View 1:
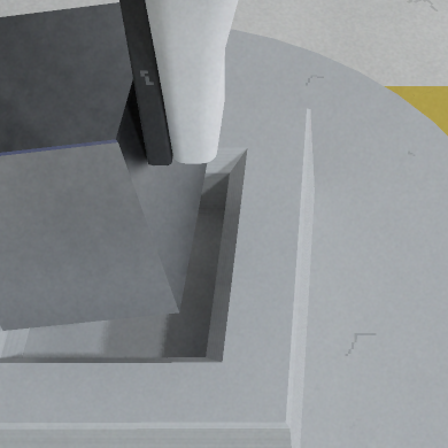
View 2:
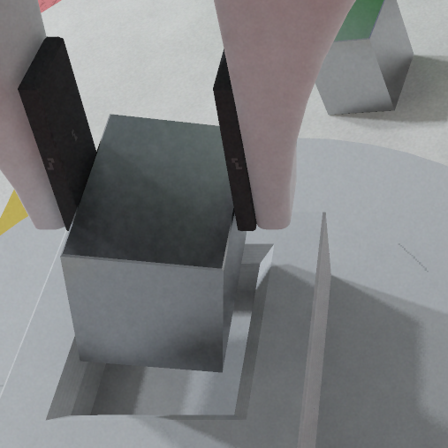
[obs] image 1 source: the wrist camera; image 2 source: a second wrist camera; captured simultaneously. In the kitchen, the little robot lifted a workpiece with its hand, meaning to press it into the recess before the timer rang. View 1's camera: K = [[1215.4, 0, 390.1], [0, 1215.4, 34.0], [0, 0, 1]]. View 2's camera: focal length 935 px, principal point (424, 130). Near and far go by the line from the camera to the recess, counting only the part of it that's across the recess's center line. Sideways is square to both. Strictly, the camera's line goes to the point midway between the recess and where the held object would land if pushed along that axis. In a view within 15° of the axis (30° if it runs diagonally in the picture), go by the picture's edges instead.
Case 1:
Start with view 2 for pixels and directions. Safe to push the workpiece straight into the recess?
No. Swing the workpiece's rear end 6 degrees left and 8 degrees to the far side, pivoting on its leading end. Shift the workpiece 2 mm to the near side. Then guide it straight in.
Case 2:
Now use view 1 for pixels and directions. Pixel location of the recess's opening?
(121, 246)
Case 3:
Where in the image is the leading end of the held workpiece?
(112, 240)
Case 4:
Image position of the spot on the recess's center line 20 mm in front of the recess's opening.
(92, 107)
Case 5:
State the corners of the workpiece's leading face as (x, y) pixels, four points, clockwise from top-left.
(55, 176), (208, 159), (179, 314), (3, 332)
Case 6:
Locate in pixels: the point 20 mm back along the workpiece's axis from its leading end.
(53, 86)
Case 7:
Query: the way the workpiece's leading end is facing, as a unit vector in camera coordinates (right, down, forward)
[0.15, 0.81, 0.57]
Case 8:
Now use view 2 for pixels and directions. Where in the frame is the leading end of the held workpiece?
(169, 294)
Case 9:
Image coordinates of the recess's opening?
(170, 324)
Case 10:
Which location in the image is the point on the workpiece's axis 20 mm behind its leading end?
(163, 194)
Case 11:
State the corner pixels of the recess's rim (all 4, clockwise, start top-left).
(117, 254), (258, 253), (232, 405), (66, 405)
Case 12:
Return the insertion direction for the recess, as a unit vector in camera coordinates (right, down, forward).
[-0.01, 0.77, 0.64]
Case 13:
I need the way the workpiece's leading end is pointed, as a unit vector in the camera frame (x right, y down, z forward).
[-0.16, 0.70, 0.69]
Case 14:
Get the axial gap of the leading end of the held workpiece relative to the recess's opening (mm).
3 mm
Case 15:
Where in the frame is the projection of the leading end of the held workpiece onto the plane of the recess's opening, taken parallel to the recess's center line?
(173, 311)
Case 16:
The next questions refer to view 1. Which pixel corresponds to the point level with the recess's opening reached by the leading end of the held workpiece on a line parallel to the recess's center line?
(117, 262)
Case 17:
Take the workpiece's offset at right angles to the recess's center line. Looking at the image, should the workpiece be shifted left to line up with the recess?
No
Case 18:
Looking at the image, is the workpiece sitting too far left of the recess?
Yes
